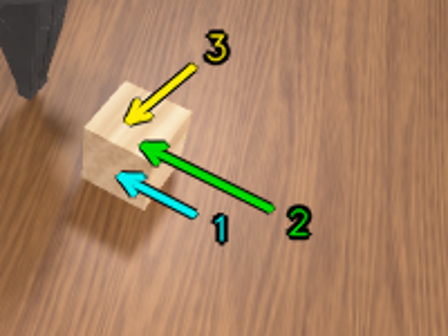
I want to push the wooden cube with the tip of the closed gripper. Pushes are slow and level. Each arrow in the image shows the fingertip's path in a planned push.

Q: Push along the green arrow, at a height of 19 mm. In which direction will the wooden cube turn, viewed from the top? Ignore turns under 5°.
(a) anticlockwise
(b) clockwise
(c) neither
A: c
